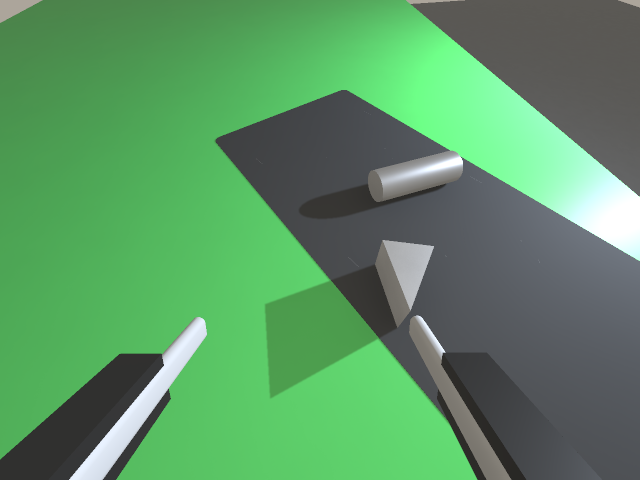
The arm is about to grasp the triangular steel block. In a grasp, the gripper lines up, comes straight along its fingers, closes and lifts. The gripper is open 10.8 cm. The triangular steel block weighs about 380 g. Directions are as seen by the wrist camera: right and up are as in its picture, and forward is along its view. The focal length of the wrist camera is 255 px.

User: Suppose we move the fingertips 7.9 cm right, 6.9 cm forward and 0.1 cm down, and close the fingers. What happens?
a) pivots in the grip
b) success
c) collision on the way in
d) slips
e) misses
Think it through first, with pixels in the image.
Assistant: Open fingertips: [342, 298] and [477, 297]
Their height above the table: 1.8 cm
Way in: clear.
The fingers overlap it by 2.8 cm from their tips.
Width at the pads: 1.3 cm
Once gripped, the pads press on it about 20° from head-on.
Weight: about 380 g
Center of mass: [402, 275]
The pads can hold that.
Answer: b

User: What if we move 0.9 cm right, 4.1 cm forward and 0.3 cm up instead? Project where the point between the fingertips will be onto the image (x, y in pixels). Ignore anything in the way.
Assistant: [323, 300]

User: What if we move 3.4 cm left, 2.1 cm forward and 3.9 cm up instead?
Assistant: [254, 251]
